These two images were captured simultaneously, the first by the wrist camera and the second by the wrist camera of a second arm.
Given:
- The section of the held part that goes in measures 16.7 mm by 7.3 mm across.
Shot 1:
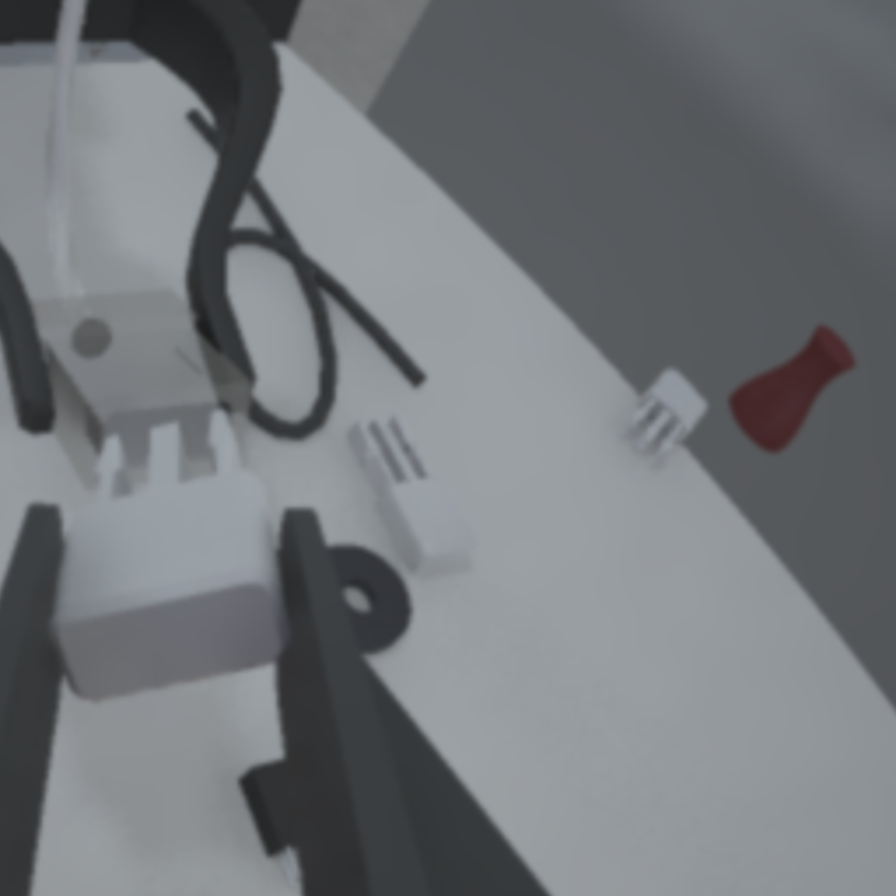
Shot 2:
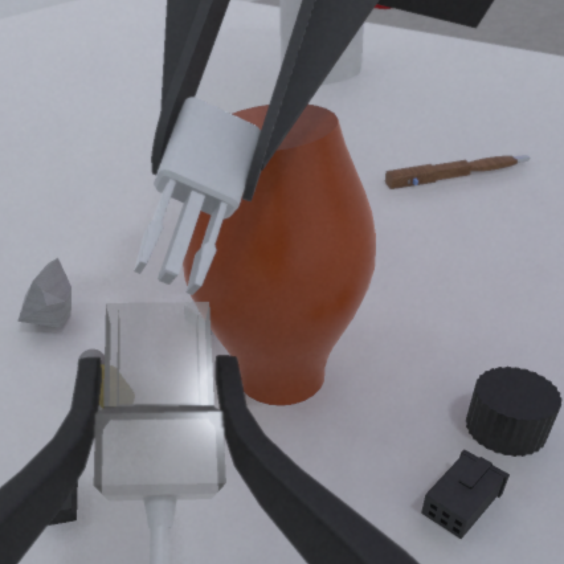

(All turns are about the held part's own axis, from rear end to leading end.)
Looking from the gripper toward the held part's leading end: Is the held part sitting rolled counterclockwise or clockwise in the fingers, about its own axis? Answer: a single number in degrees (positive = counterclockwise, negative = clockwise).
15
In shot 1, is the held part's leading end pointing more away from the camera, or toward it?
Away
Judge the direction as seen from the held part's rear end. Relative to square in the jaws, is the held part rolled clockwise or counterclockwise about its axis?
Counterclockwise
